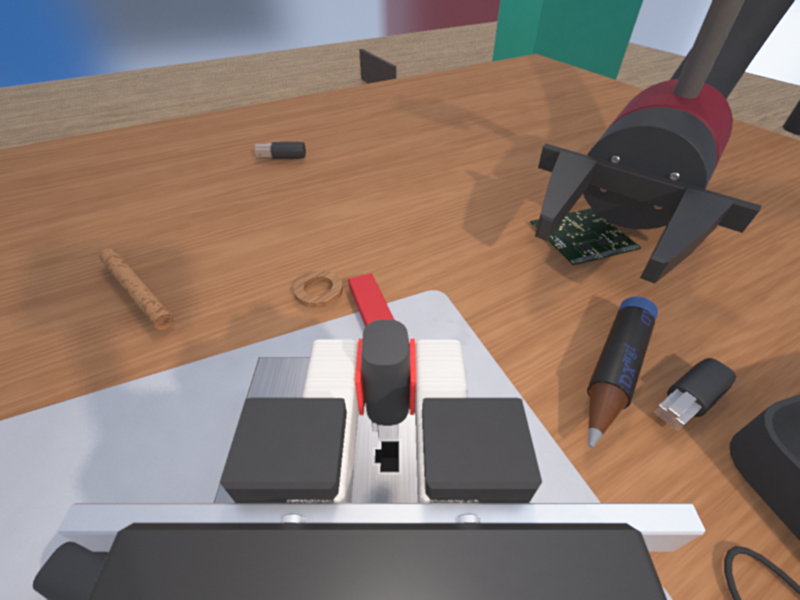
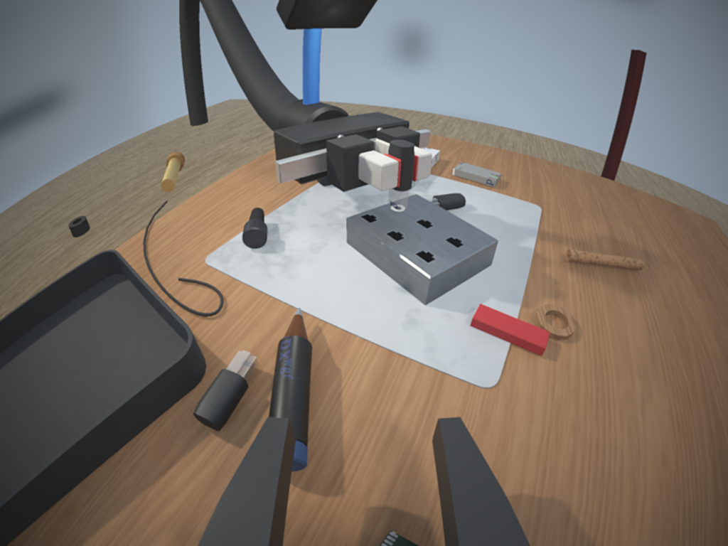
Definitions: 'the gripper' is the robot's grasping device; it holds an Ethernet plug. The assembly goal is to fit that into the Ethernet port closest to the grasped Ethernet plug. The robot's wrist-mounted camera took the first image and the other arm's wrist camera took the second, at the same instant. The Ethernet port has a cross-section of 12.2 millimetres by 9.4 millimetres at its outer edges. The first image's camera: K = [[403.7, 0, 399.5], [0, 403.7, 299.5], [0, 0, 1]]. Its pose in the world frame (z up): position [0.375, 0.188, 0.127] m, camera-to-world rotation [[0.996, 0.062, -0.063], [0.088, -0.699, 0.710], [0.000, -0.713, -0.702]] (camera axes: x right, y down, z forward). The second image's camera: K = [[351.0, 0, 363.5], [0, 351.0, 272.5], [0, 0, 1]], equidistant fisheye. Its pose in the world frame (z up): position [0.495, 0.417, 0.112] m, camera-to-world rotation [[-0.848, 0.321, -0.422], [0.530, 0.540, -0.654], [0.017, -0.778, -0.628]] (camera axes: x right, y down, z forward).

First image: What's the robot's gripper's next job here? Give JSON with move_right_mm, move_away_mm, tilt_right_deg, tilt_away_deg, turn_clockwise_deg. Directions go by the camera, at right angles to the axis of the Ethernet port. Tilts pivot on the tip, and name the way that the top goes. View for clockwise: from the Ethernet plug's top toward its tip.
{"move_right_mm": -0.1, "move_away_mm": -0.1, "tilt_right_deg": 0, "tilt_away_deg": 0, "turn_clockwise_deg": 0}
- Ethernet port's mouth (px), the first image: (390, 456)
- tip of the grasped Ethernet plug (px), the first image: (389, 425)
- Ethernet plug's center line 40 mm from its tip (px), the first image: (385, 351)
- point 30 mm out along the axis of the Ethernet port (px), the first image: (388, 415)
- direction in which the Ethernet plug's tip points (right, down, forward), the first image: [0.00, 0.71, 0.70]
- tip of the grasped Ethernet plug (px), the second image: (397, 206)
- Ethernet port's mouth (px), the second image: (395, 236)
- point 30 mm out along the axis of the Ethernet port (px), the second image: (398, 197)
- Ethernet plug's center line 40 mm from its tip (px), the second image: (401, 149)
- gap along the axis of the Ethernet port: 23.4 mm
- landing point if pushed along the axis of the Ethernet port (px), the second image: (395, 236)
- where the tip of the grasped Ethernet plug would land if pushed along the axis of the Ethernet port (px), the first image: (390, 456)

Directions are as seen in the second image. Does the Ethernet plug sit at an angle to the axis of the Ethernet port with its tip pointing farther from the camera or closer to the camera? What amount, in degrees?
0°
